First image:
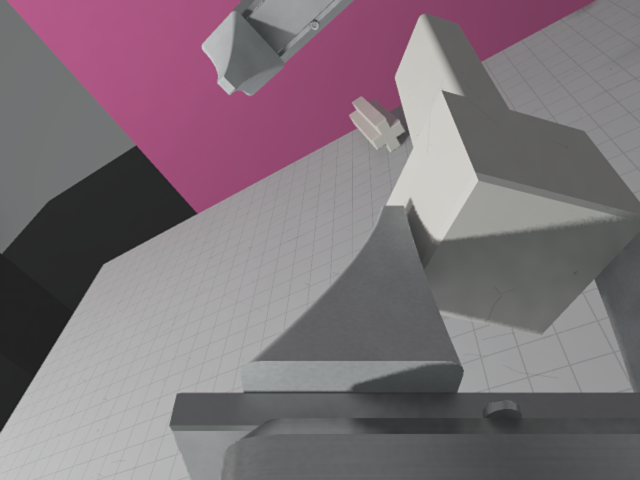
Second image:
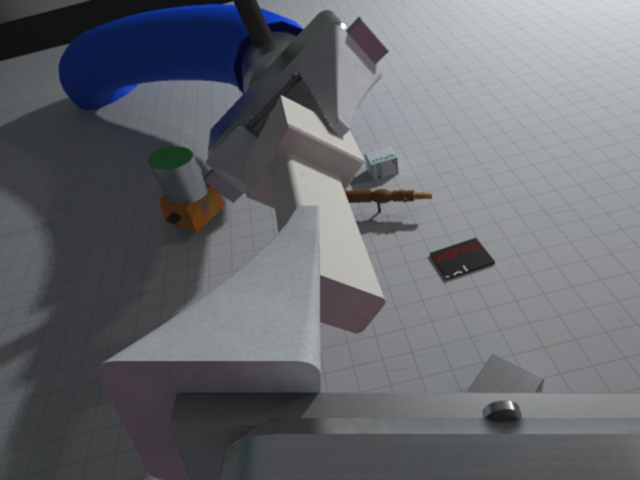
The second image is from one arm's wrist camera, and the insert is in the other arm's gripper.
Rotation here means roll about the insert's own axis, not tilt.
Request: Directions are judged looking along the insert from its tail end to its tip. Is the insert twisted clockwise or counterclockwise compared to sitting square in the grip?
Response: clockwise
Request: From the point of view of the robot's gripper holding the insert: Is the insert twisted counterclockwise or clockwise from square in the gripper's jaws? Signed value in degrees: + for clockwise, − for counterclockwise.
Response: 16.1
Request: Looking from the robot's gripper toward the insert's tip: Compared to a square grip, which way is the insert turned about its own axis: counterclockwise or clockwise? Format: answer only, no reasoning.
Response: clockwise
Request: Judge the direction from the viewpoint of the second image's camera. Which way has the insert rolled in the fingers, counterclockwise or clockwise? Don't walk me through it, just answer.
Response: counterclockwise
